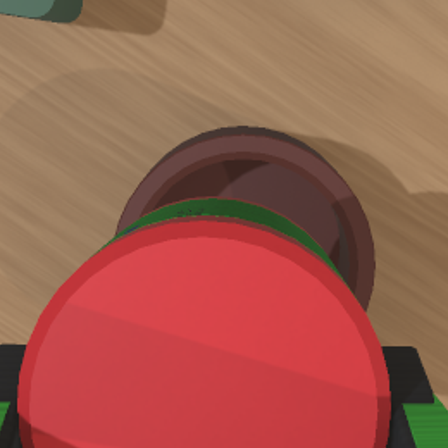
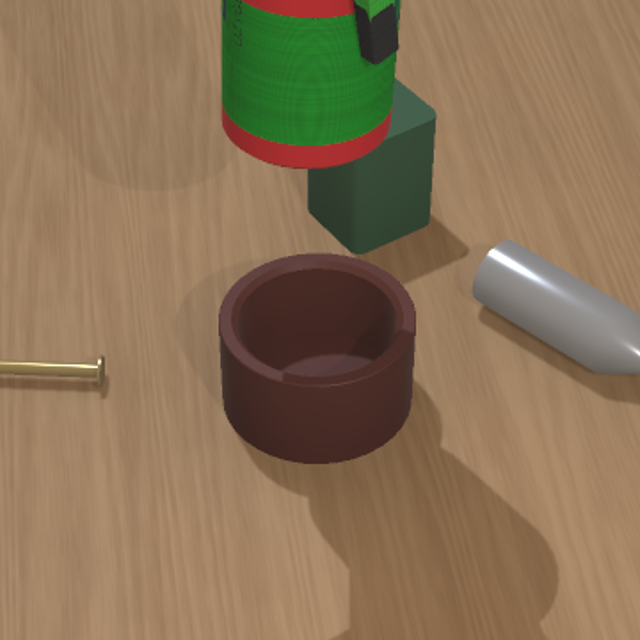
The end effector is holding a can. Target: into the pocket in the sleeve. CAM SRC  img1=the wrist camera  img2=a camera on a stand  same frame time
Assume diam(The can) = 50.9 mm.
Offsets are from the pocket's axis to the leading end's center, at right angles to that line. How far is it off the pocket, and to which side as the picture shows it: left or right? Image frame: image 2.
3 mm to the left
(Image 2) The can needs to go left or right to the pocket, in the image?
Right
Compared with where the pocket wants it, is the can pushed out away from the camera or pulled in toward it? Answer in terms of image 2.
Pushed out
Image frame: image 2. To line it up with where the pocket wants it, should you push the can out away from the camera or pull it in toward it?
Pull in
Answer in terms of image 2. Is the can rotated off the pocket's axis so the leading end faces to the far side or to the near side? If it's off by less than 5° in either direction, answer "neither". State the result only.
neither
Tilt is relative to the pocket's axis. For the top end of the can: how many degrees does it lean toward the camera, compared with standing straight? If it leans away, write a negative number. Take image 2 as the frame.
-2°
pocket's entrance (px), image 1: (243, 266)
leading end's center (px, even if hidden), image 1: (214, 331)
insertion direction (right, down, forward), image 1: [0.01, -0.16, 0.99]
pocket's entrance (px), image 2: (316, 316)
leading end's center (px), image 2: (305, 123)
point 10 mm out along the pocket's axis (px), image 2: (316, 294)
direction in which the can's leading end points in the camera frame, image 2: [0.03, 0.72, 0.69]
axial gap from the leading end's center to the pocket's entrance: 0.075 m
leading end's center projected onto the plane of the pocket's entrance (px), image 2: (306, 307)
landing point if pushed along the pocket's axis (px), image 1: (220, 265)
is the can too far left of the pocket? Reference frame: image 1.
yes
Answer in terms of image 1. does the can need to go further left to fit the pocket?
no
